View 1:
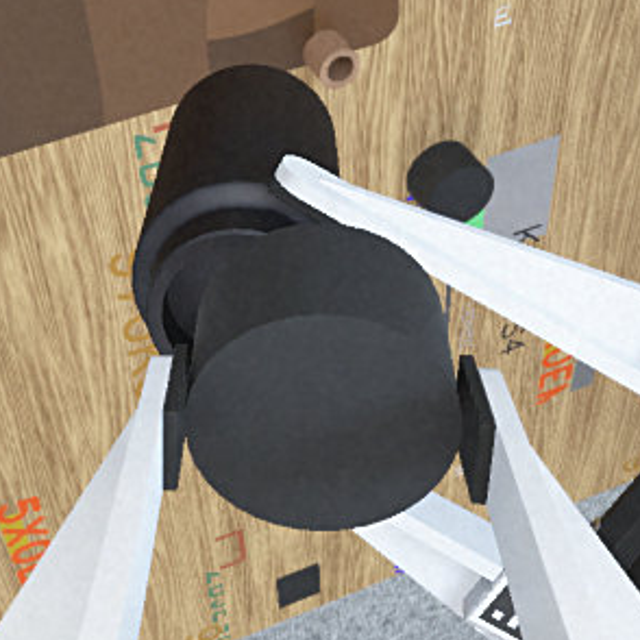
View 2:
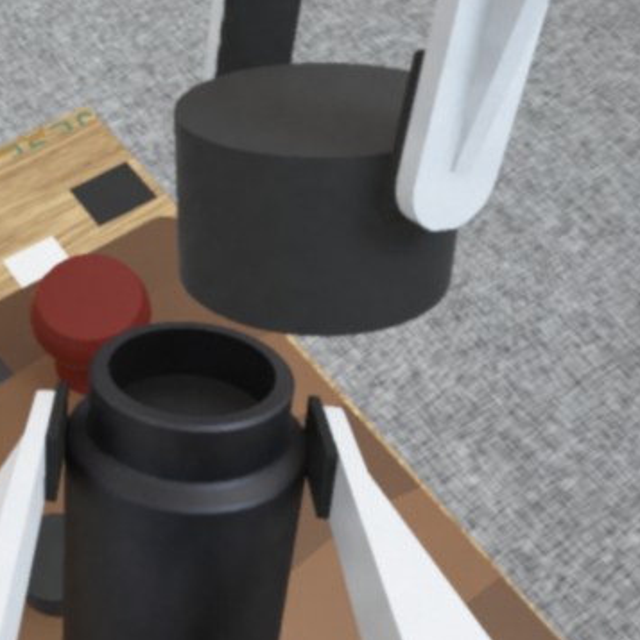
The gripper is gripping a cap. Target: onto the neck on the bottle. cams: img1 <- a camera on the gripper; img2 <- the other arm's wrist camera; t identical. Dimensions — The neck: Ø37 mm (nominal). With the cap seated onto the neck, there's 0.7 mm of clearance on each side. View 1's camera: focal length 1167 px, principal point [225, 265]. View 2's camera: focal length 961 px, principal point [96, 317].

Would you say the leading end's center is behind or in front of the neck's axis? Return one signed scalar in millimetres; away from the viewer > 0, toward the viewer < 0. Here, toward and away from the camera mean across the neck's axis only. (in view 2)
-5
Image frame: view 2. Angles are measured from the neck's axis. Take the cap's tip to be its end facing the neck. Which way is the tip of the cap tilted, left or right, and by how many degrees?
Right, 5 degrees
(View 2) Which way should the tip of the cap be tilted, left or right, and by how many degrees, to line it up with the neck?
Left, 5 degrees
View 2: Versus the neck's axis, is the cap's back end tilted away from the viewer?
no
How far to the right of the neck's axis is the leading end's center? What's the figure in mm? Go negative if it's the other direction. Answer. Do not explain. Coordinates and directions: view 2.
18
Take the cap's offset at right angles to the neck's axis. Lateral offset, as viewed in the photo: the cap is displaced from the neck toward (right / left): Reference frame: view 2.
Right
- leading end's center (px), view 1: [319, 328]
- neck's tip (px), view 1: [238, 316]
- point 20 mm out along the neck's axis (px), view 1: [234, 369]
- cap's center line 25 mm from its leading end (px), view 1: [321, 421]
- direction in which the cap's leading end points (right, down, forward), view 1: [0.06, -0.52, 0.85]
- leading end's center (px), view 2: [310, 268]
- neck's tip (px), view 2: [191, 368]
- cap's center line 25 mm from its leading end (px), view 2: [318, 117]
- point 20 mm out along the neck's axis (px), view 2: [200, 269]
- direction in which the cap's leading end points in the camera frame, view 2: [0.07, 0.86, 0.51]
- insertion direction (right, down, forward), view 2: [-0.02, 0.88, 0.48]
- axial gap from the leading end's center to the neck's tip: 25 mm
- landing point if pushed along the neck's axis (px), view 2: [291, 397]
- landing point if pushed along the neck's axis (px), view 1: [316, 265]
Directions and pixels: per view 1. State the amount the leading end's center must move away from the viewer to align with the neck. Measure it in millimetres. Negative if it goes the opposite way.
11
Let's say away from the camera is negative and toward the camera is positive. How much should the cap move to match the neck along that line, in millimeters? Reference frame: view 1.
-11 mm
